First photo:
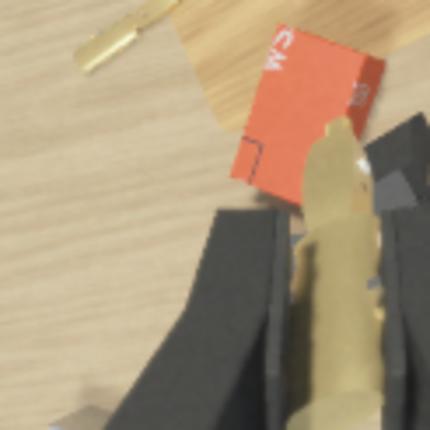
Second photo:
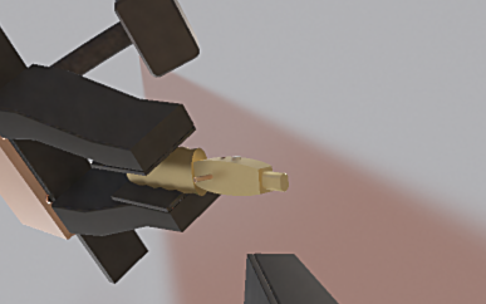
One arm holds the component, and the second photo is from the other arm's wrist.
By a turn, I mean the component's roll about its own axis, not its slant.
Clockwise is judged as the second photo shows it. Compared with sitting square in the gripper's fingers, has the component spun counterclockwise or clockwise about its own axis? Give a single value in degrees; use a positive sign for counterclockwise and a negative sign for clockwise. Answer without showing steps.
-29
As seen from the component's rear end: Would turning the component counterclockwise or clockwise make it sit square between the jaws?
clockwise
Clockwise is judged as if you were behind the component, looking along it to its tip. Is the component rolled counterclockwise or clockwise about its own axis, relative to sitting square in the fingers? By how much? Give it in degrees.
counterclockwise, 29°
